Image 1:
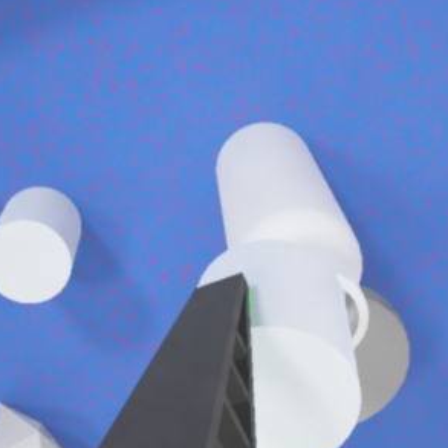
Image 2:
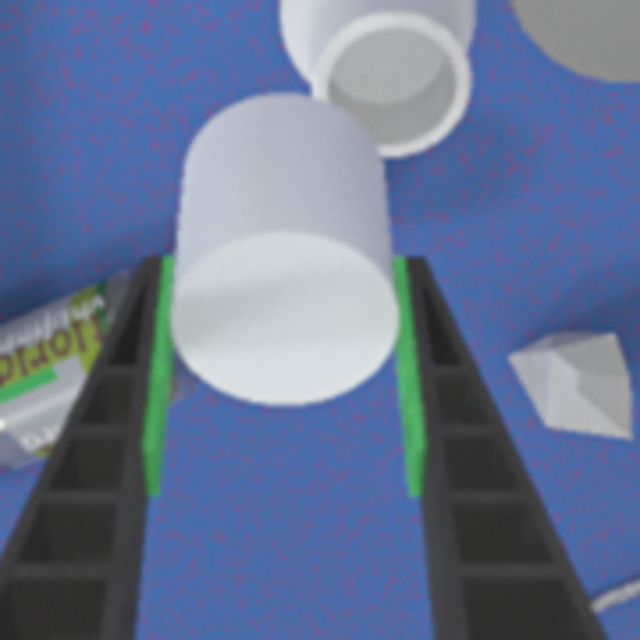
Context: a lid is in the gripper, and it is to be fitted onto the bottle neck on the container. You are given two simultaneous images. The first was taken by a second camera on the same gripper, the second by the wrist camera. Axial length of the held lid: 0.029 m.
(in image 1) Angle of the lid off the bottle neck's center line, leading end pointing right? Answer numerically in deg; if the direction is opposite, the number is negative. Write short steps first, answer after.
Leading end at (269, 306)
20 mm back along its center line: (270, 369)
If it were straight, that would be at (283, 366)
The difference has a component of 13.8 px left
At about 6.43 px/mm, that's 13.8 / 6.43 = 2.1 mm
Its rear end leans asin(2.1 / 20) = 6° that way, so its leading end points right
So: 6

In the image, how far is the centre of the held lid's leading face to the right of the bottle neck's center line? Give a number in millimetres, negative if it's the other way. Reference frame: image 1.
-7.5

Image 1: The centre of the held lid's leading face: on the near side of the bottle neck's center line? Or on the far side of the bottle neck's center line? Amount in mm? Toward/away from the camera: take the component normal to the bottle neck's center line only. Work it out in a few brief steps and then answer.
Image 1: leading end at (269, 306), bottle neck at (315, 322)
Image 2: leading end at (284, 178), bottle neck at (392, 87)
Let g be the gap along the axis, d the offset away from image 1's camera, and s the offset to the right in image 1
s ≈ -7.5 mm
In image 1 it looks -5.2 mm out along the axis: 0.51 g + 0.86 d + 0.04 s = -5.2
In image 2 it looks -16.2 mm across the axis (right is positive): 0.95 d + 0.31 s = -16.2
Solving: g = 15.0 mm, d = -14.6 mm
So: Near side, 14.6 mm
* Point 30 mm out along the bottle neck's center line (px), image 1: (342, 406)
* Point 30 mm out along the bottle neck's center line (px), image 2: (412, 193)
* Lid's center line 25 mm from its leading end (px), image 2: (284, 299)
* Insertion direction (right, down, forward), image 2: [-0.02, -0.55, 0.84]
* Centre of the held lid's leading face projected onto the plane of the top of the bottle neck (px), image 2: (282, 126)
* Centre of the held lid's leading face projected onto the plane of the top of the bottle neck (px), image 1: (261, 270)
